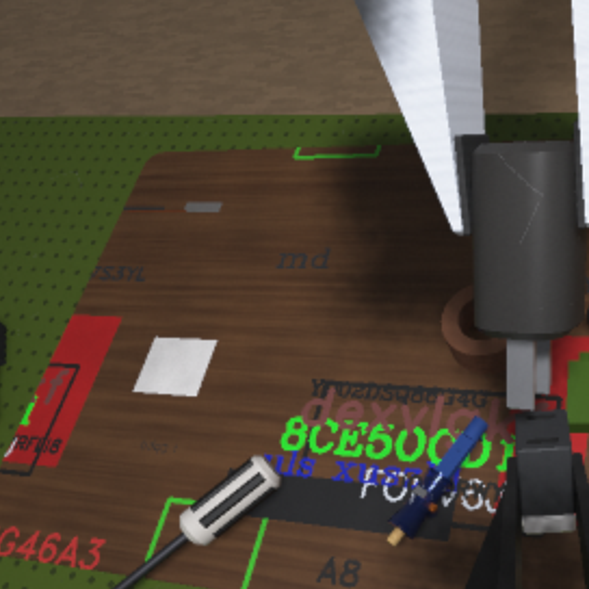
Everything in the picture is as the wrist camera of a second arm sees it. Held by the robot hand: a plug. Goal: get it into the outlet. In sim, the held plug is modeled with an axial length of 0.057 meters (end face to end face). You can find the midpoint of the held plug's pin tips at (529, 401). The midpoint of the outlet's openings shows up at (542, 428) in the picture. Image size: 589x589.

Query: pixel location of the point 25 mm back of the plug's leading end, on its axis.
(530, 295)
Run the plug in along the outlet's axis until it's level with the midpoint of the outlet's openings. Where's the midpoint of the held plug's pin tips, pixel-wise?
(531, 432)
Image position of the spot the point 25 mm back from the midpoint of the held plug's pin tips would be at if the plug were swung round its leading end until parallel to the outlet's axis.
(521, 298)
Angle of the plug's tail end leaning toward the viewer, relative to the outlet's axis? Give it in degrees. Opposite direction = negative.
-6.6
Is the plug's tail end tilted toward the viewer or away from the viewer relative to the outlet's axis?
away
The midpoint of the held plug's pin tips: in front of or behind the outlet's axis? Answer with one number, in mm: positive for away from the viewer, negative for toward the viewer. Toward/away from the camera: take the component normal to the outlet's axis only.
-1.6
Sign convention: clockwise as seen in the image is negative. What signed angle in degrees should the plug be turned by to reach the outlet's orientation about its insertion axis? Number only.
18.0
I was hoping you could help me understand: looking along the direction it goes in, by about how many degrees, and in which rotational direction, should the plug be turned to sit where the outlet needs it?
18.0° counterclockwise
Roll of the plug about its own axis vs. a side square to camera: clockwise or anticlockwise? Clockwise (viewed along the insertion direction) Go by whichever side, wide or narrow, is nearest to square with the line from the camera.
clockwise
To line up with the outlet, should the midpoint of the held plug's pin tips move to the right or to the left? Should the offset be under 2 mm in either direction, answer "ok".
right
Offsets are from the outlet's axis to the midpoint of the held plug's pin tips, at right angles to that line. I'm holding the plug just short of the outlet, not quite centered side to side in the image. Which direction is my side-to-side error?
Leftward.
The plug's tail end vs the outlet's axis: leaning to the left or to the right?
right
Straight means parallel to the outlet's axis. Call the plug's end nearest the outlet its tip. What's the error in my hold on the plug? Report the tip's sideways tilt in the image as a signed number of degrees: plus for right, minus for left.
-4.7°
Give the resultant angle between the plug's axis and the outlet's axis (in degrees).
8.1
